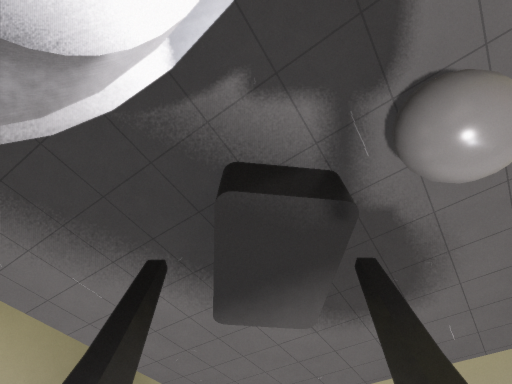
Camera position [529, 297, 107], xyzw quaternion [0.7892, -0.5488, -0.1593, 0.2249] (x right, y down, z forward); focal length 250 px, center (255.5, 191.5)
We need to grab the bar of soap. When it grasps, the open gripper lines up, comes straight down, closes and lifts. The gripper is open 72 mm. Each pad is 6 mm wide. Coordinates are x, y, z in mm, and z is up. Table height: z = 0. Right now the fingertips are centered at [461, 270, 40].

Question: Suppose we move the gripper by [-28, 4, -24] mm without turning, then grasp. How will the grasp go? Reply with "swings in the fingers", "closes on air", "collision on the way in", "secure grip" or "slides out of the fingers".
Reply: collision on the way in

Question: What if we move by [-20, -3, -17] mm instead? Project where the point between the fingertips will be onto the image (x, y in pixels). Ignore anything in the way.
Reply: [250, 263]

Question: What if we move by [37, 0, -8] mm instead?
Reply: [299, 170]
